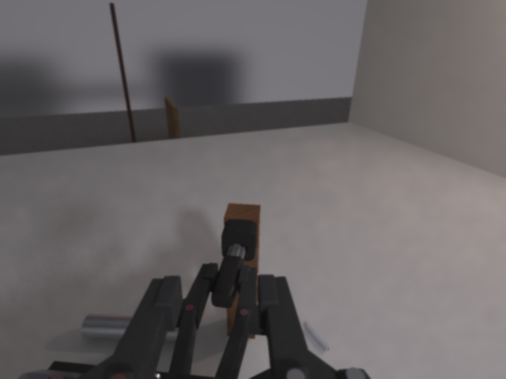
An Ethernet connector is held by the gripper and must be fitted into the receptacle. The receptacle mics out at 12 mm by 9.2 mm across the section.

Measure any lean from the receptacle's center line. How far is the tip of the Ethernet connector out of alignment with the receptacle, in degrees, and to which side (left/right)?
2.8 degrees, right

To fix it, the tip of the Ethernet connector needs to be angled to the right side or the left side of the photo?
It needs to be angled to the left side.

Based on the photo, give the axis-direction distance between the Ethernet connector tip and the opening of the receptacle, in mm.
0

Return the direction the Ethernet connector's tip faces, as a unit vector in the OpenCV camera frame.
[0.14, -0.43, 0.89]

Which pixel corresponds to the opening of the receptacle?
(240, 249)

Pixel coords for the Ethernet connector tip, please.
(237, 249)

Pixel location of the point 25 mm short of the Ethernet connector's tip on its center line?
(230, 271)

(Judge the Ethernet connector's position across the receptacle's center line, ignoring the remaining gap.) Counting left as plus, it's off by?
3 mm

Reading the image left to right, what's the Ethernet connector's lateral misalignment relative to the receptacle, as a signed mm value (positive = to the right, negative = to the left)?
-3 mm

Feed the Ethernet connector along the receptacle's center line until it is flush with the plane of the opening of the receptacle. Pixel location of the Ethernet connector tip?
(237, 249)

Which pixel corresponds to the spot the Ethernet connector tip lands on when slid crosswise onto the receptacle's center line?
(240, 250)

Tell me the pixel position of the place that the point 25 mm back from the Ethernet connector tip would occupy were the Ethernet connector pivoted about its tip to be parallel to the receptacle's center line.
(232, 271)
